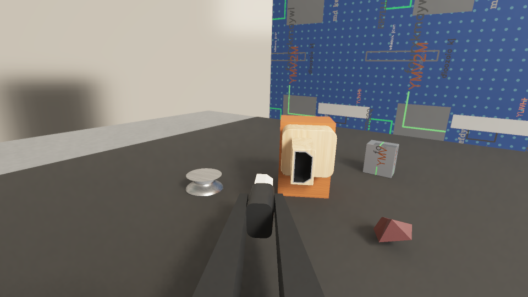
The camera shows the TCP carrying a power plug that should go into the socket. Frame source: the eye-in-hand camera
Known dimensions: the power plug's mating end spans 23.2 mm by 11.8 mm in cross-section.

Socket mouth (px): (302, 167)
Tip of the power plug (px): (265, 188)
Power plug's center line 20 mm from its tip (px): (262, 202)
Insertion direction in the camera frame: [0.08, -0.28, 0.96]
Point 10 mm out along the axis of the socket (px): (303, 172)
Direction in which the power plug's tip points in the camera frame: [0.09, -0.35, 0.93]
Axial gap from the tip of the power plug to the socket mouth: 3.0 mm
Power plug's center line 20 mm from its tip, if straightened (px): (262, 200)
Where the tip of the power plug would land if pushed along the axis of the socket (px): (265, 186)
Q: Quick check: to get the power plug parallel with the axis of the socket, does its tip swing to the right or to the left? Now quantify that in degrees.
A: 0.3 degrees left
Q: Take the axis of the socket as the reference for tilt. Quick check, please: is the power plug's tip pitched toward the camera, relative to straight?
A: Yes
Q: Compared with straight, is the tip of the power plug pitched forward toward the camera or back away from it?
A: The tip is pitched forward toward the camera.
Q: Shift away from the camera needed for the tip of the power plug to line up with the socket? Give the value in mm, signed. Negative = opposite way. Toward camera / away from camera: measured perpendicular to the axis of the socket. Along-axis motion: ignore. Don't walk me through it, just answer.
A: -16.4
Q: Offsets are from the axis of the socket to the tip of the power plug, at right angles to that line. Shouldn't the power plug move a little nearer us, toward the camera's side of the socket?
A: Yes
